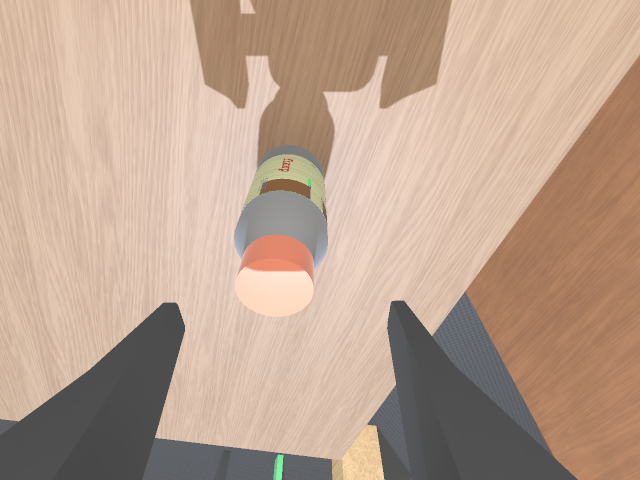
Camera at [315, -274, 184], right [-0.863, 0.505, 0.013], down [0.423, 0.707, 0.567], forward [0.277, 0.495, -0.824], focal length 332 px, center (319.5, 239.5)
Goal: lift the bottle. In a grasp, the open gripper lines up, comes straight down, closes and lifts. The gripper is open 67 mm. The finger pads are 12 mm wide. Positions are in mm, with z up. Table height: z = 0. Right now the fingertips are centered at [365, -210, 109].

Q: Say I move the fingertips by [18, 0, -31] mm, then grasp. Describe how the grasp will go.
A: It's held firmly, and lifts cleanly.
